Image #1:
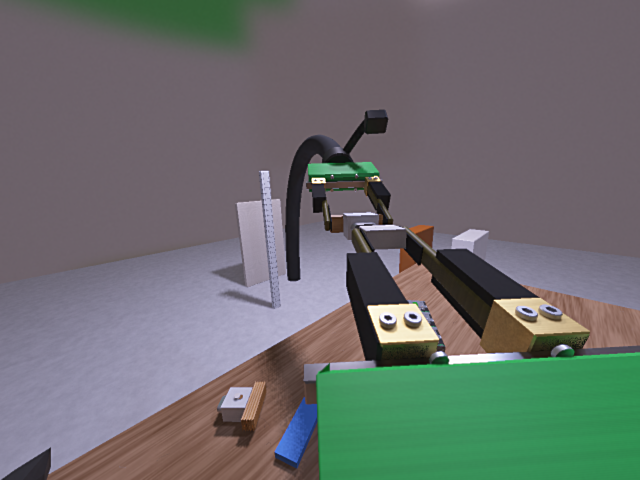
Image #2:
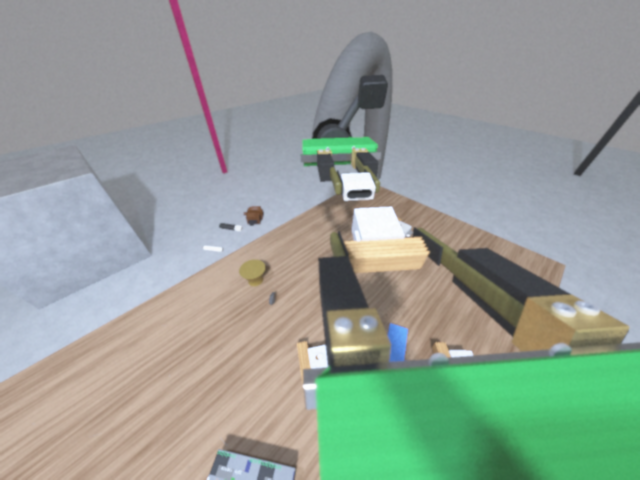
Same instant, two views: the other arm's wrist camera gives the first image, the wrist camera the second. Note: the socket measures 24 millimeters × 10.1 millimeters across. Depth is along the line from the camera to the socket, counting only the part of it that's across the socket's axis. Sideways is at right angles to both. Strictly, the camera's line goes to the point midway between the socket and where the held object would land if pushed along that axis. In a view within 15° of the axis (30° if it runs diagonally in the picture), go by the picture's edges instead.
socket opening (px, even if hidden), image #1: [376, 234]
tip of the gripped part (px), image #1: [365, 228]
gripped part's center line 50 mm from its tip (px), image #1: [354, 222]
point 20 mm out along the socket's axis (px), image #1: [369, 230]
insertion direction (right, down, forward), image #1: [0.04, 0.18, -0.98]
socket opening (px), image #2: [359, 194]
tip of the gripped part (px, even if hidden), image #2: [368, 212]
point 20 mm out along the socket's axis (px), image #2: [364, 207]
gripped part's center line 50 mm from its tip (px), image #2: [384, 259]
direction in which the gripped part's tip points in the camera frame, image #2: [-0.07, -0.73, 0.68]
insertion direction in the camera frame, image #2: [-0.07, -0.73, 0.68]
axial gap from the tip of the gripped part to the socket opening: 26.9 mm
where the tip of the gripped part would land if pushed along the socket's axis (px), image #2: [362, 193]
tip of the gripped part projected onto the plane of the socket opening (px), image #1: [373, 233]
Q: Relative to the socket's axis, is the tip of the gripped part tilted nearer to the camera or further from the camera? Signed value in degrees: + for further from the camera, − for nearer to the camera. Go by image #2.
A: 0
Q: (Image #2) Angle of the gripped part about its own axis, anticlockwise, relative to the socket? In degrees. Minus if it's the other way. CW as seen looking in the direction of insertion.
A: 0
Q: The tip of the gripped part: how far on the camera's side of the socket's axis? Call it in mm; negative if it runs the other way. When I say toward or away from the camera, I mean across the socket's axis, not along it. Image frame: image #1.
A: 2.4
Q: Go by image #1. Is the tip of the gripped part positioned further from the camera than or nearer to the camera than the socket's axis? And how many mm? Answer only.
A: nearer, 2.4 mm
